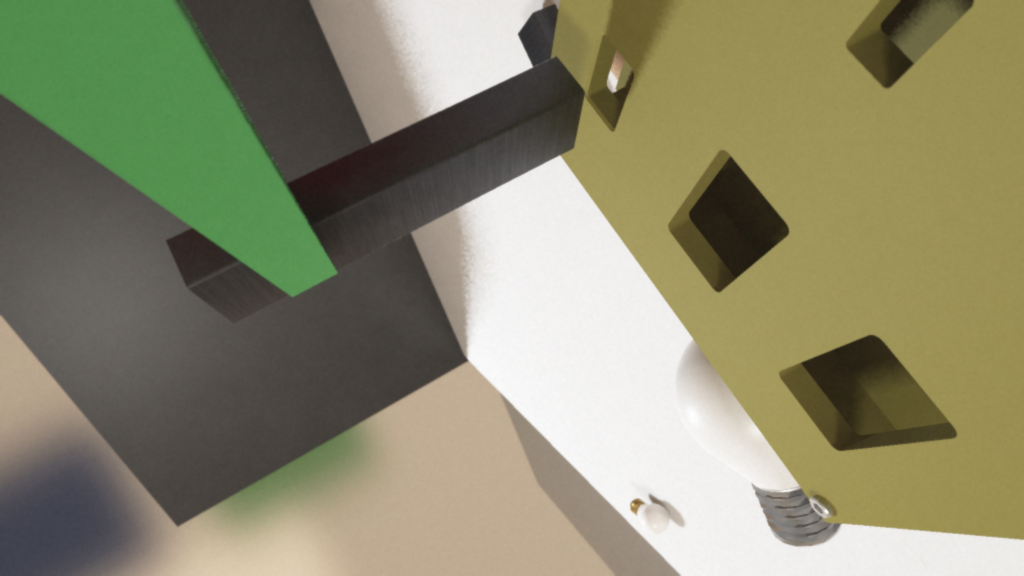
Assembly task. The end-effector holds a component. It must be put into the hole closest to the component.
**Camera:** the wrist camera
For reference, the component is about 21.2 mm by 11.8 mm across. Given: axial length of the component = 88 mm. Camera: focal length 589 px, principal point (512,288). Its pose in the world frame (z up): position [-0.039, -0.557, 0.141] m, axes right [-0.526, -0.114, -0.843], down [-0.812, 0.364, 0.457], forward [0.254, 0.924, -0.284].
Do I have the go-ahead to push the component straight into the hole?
Not yet. Twist the component 3.1 degrees clockwise, as seen from its tail end. Then push it straight in.

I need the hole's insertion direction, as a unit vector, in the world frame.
[0.00, -0.08, -1.00]

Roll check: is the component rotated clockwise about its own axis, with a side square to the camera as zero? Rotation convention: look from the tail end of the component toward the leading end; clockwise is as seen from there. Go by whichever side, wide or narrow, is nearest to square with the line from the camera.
No

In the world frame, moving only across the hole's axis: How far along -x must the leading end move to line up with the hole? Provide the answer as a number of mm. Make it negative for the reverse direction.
+0.1

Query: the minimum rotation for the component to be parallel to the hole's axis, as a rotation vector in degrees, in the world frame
[0, 0, 0]
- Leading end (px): (565,105)
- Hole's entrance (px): (607,85)
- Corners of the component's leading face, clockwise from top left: (555,54), (585,91), (573,150), (547,116)
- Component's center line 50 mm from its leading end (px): (371,200)
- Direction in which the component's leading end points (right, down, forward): [0.85, -0.48, 0.21]
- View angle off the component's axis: 65.4 degrees
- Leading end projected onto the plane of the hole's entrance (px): (607,83)
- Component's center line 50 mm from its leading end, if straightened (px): (372,202)
